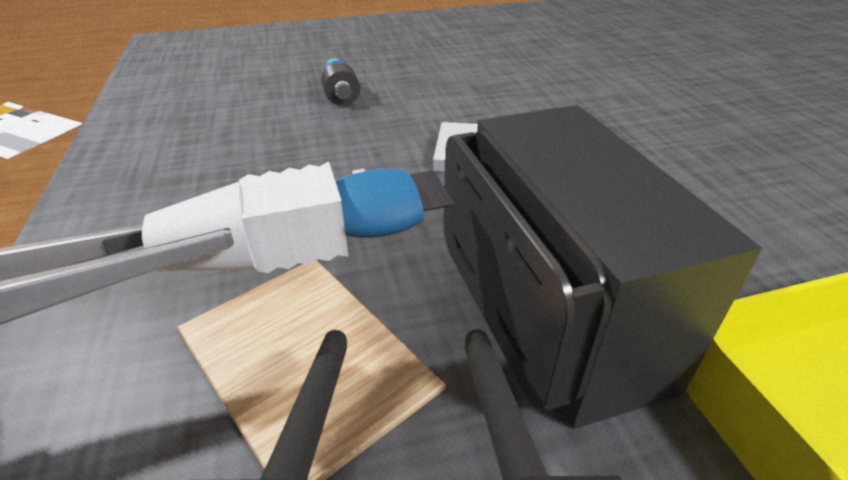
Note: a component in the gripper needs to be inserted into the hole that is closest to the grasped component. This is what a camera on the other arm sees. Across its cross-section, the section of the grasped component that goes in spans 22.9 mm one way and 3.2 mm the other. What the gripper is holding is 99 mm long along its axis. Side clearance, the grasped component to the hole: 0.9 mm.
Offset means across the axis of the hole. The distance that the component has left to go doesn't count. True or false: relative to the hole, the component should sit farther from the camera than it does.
True

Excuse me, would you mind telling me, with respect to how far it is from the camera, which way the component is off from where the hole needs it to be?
Too near the camera

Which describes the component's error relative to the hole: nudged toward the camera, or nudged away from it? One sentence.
It's nudged toward the camera.
